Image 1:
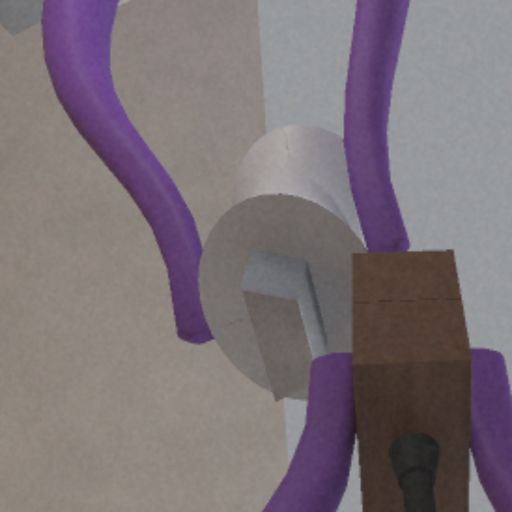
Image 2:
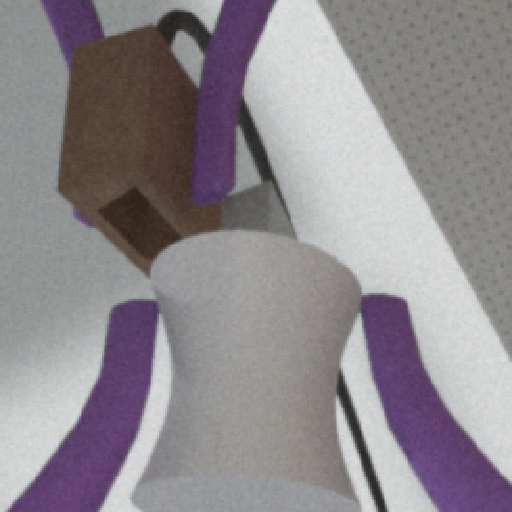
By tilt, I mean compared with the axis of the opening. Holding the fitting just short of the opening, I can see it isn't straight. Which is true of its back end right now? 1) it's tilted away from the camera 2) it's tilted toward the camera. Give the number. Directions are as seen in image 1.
1
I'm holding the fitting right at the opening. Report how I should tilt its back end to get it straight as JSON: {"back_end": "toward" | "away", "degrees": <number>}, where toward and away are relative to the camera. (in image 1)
{"back_end": "toward", "degrees": 2}
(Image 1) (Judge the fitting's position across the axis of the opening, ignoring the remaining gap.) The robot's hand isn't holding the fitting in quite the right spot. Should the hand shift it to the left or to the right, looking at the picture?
It should shift it to the right.
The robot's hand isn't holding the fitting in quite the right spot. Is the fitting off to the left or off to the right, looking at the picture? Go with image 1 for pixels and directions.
It's off to the left.
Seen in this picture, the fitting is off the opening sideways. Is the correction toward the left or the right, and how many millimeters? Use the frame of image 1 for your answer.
Toward the right, 20.9 mm
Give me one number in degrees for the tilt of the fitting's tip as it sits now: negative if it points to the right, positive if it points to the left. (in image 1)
+4°
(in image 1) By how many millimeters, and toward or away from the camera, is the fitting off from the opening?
3.9 mm away from the camera.
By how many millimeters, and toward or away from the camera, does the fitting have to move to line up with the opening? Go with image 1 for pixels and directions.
3.9 mm toward the camera.
